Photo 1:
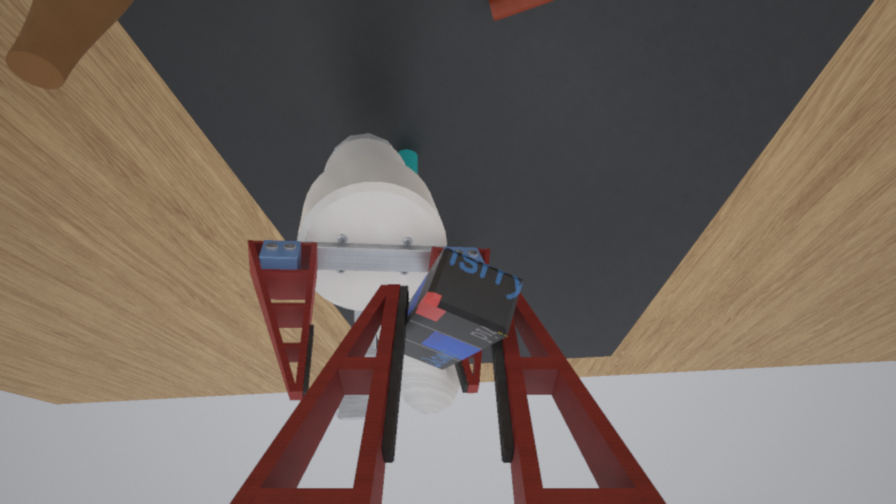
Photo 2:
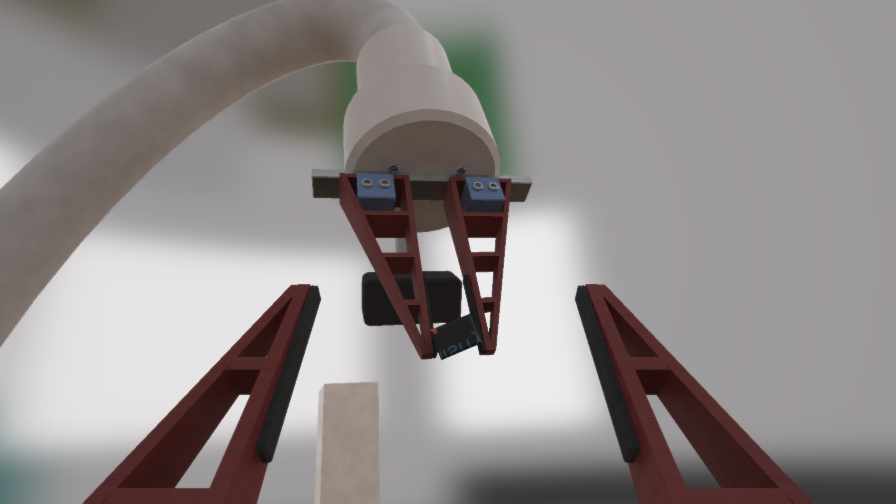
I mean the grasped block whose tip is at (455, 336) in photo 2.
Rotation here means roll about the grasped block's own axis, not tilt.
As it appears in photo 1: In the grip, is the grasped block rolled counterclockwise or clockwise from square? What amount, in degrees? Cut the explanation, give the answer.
Clockwise, 19°
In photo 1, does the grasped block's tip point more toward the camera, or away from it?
Away
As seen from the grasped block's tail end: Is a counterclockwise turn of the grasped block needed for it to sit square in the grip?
Yes
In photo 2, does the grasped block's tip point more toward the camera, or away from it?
Toward
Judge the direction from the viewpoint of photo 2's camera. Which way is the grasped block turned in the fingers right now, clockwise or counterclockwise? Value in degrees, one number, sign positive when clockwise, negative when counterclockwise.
-19
